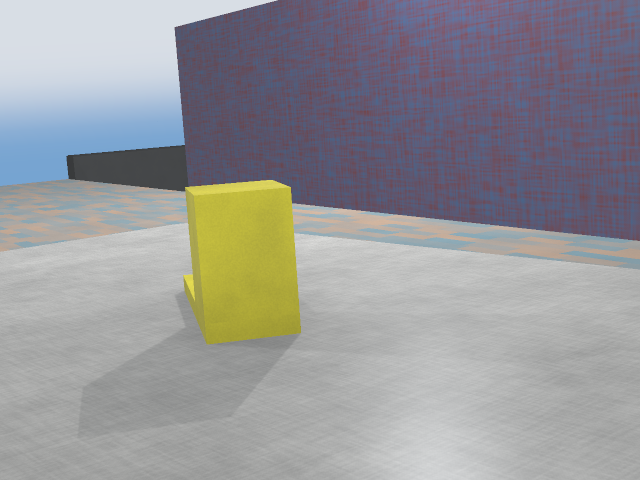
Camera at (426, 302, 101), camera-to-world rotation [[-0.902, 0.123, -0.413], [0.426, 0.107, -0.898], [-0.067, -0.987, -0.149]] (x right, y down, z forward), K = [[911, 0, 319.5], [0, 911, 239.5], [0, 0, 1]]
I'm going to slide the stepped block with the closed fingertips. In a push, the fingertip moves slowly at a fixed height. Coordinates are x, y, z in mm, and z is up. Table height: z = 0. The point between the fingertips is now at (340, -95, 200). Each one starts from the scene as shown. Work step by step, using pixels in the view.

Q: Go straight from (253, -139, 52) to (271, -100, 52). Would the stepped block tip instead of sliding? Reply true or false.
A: Center of mass: (238, 264)
Path: (264, 202) to (260, 211)
The push is 52 mm up, and the edge of the base is 40 mm past the center of mass.
Tipping takes table friction over about 0.8, and most tables have less.
Answer: false

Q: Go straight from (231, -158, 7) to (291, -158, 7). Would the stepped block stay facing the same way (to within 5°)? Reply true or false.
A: Center of mass: (238, 264)
Path: (295, 276) to (191, 292)
Looking along the push, its line passes 55 mm right of the center of mass.
Pushing on the right turns it counterclockwise.
Answer: false

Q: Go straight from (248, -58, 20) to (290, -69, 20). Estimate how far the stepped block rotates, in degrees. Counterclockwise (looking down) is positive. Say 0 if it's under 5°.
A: Center of mass: (238, 264)
Path: (346, 284) to (251, 294)
Looking along the push, its line passes 34 mm left of the center of mass.
Pushing on the left turns it clockwise.
Answer: -31
